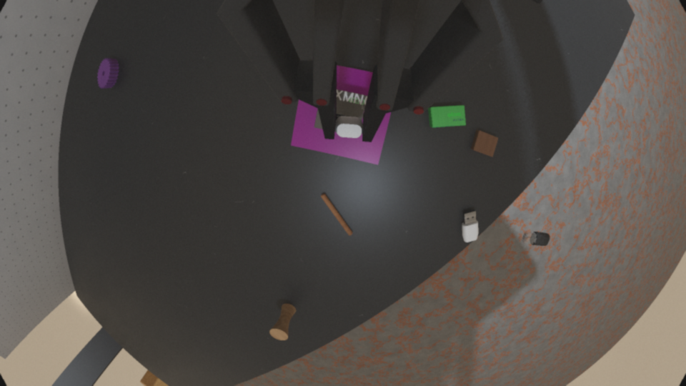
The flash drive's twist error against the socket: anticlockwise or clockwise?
The twist error is anticlockwise.
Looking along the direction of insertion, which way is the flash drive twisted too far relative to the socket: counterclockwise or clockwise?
counterclockwise
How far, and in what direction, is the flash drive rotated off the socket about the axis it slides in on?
8 degrees counterclockwise
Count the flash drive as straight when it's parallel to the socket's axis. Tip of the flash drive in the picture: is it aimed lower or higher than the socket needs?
higher
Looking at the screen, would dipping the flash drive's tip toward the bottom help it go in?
Yes
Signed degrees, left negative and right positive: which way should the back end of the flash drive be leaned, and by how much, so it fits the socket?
-5°
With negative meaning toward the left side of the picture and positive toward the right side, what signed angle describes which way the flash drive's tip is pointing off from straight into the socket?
-5°
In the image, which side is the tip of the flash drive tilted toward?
Left
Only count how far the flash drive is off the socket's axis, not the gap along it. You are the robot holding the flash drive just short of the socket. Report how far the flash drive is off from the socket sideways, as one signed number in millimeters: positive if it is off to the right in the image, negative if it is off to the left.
+5.2 mm
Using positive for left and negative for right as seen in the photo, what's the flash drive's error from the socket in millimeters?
-5.2 mm
